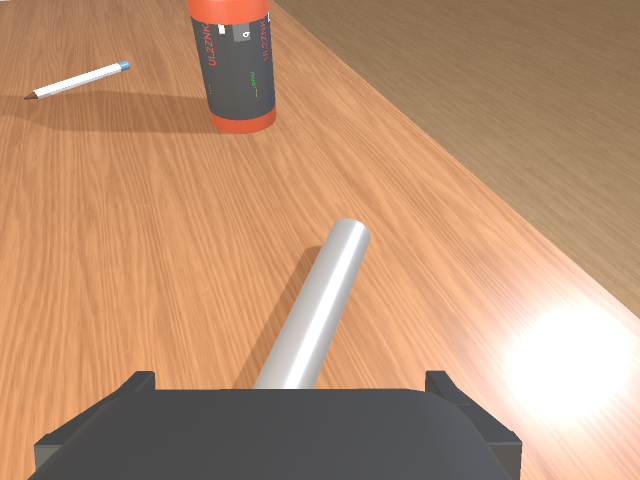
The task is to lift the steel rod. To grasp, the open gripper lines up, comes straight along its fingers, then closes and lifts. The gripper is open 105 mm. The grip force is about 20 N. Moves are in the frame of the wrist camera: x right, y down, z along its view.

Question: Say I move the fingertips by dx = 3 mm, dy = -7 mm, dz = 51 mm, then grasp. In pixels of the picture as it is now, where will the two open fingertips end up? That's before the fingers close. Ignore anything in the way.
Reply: (202, 338) and (403, 338)

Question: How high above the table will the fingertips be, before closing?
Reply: 27 mm

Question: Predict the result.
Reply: It slips out of the fingers as they lift.

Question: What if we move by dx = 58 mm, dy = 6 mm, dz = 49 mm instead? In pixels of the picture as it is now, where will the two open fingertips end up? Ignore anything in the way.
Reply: (309, 363) and (511, 362)
